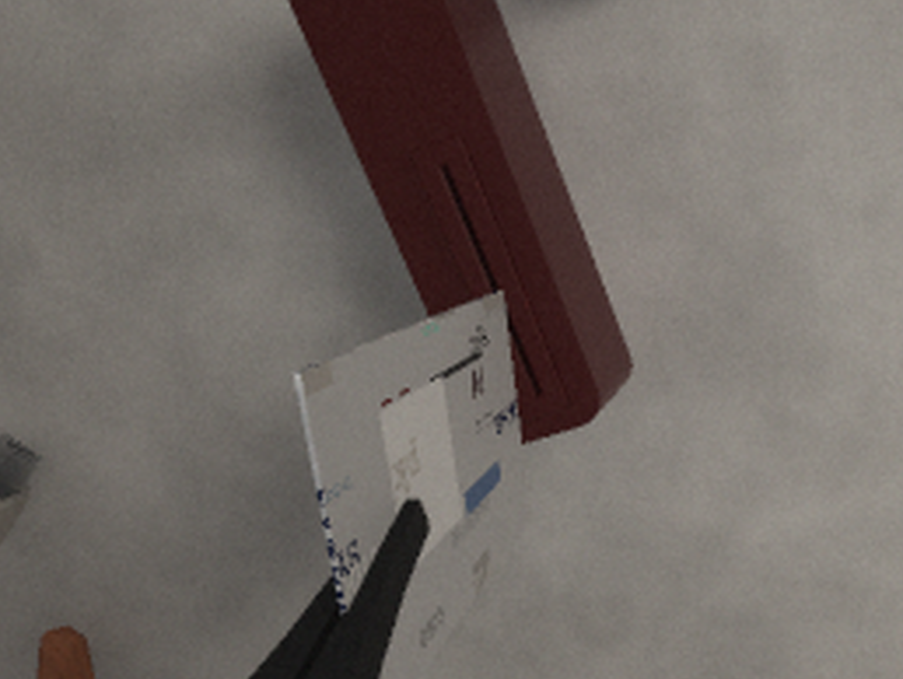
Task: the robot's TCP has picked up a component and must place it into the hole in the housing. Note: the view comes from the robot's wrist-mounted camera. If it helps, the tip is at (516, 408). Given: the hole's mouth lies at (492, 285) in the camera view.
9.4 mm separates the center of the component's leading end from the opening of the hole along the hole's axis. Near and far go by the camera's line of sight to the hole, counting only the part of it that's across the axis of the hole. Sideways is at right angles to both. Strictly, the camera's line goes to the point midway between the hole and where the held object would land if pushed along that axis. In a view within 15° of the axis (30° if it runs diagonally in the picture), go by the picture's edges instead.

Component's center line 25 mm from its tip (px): (481, 440)
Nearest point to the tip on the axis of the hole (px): (477, 291)
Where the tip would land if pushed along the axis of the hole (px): (529, 398)
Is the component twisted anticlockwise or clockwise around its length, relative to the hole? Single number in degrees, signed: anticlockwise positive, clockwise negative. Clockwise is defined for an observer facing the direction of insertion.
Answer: -16
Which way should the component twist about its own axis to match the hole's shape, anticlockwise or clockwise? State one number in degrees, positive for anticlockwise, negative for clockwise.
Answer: 16
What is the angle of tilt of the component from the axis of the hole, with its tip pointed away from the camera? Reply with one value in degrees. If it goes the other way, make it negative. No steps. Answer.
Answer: 4
